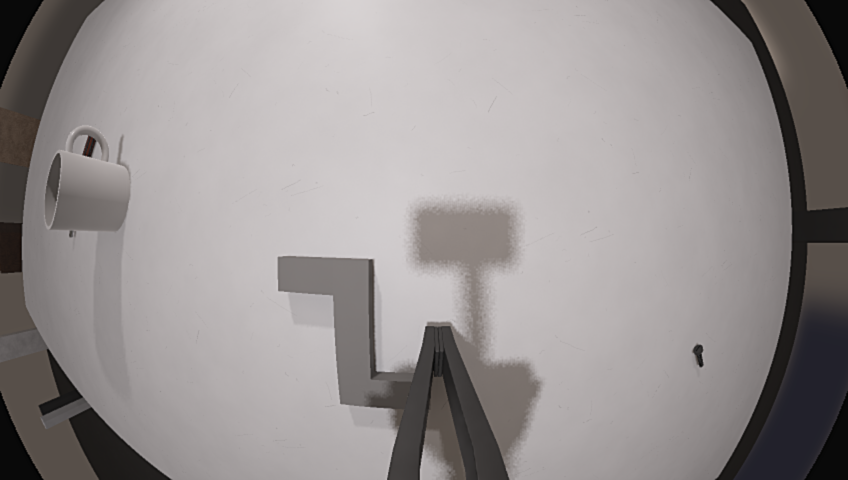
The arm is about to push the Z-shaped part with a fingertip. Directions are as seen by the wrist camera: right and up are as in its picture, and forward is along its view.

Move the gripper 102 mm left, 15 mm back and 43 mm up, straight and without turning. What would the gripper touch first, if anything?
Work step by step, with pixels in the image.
Path of the gripper's tip: (437, 339) to (267, 270)
Height above the table: 5 mm to 20 mm
After 36 mm, a finger hits the Z-shaped part at (368, 340).
Answer: The Z-shaped part
